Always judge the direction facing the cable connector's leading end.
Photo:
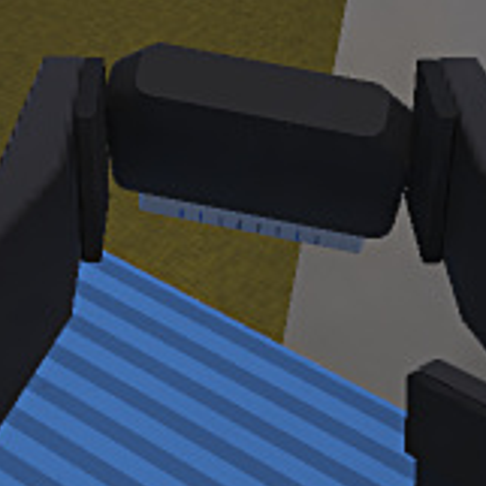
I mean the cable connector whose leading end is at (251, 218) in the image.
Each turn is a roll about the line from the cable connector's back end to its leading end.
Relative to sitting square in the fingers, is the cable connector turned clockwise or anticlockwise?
Anticlockwise
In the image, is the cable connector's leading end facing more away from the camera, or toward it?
Away
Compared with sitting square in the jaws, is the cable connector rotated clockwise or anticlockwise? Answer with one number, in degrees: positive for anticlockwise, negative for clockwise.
12
